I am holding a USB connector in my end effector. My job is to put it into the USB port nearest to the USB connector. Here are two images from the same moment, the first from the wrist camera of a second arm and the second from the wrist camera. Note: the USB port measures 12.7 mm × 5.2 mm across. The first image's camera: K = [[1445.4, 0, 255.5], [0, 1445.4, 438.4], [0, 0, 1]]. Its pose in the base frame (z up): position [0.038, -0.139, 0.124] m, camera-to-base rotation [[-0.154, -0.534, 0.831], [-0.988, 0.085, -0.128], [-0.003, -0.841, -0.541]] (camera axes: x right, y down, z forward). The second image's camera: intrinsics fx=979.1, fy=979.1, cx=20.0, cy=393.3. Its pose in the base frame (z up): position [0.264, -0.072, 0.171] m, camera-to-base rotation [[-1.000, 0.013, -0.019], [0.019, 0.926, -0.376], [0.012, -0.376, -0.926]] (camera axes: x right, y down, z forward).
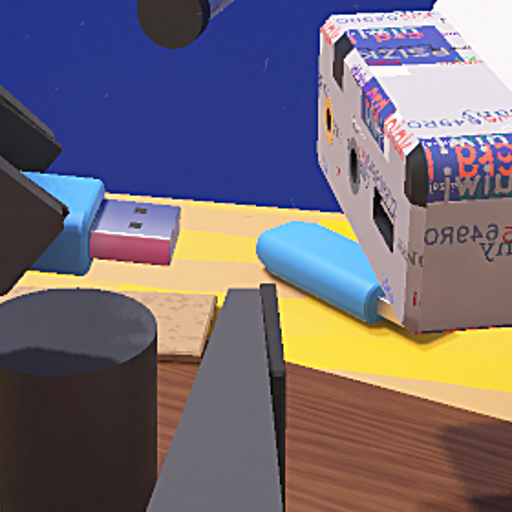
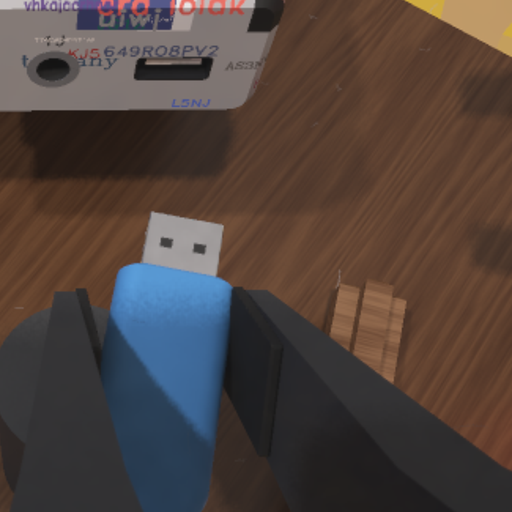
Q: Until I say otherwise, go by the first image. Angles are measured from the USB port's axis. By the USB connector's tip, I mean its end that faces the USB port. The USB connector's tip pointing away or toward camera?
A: toward

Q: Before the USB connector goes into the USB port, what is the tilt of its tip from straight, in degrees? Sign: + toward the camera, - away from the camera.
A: +10°

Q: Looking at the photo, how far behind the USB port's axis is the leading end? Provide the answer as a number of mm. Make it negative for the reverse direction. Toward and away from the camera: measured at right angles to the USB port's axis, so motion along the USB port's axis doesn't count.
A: 0.6

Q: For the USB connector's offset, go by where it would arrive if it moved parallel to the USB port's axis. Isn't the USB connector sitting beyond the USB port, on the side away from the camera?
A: Yes

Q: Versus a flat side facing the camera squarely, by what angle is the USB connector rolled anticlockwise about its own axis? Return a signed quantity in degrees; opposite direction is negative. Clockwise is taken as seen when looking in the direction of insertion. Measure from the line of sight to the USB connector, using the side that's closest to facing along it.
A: -25

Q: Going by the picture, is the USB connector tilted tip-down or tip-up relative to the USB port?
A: tip-down

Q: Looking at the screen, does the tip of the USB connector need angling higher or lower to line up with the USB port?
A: Higher

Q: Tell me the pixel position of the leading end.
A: (175, 235)

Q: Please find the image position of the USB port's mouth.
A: (383, 218)

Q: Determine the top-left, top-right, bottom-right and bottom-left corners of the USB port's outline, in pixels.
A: (374, 186), (394, 220), (392, 252), (373, 217)

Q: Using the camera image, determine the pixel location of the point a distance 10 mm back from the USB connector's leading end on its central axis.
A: (108, 229)

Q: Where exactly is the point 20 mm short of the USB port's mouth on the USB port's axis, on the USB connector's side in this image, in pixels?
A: (251, 227)

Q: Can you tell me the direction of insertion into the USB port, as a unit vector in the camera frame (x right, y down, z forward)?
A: [0.99, -0.09, 0.13]

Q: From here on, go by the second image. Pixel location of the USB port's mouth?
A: (173, 68)

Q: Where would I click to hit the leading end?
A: (185, 225)

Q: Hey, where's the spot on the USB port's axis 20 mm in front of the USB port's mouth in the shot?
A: (182, 165)

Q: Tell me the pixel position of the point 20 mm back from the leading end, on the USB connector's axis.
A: (167, 329)

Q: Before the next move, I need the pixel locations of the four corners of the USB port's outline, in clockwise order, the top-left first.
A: (138, 58), (212, 58), (206, 78), (135, 79)

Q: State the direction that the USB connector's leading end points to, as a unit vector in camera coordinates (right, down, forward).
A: [0.21, -0.87, 0.44]

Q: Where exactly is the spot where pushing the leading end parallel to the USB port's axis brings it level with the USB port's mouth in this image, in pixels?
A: (170, 71)

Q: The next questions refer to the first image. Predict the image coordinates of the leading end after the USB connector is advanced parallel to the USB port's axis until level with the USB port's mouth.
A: (382, 221)

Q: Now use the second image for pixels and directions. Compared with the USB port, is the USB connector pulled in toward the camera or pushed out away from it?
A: Pushed out

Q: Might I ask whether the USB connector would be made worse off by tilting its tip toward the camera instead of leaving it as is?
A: No

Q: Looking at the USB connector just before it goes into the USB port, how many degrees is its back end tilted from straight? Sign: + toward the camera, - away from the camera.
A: +7°
